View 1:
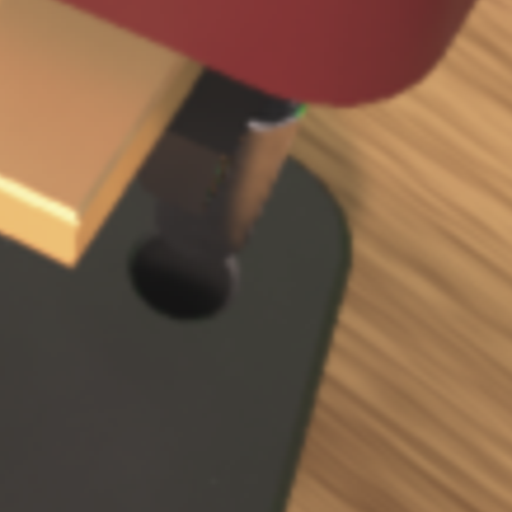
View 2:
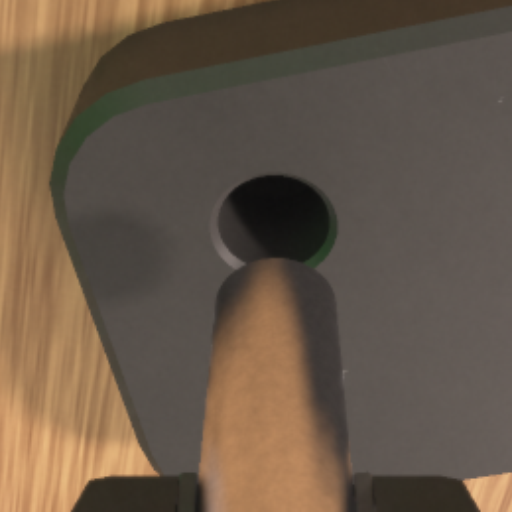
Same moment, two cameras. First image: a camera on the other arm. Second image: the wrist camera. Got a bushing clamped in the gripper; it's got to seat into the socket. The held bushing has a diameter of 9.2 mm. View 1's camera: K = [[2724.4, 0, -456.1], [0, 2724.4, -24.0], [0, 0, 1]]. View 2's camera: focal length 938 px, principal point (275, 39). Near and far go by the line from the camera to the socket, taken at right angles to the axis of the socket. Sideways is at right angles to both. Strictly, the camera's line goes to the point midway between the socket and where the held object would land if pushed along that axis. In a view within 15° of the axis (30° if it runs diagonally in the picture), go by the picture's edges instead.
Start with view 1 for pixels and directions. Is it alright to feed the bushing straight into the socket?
Yes. It's lined up and straight, so push it straight in.
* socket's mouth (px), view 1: (183, 272)
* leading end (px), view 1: (203, 218)
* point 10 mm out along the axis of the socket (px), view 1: (204, 220)
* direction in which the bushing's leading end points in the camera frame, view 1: [-0.01, 0.58, 0.81]
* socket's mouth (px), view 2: (273, 227)
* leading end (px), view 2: (275, 308)
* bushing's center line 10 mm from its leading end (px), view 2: (275, 408)
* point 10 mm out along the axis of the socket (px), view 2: (273, 303)
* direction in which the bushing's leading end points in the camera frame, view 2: [0.00, -0.39, 0.92]
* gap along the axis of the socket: 10.4 mm
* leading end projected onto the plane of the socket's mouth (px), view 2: (275, 229)
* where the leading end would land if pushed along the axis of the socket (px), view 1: (181, 272)
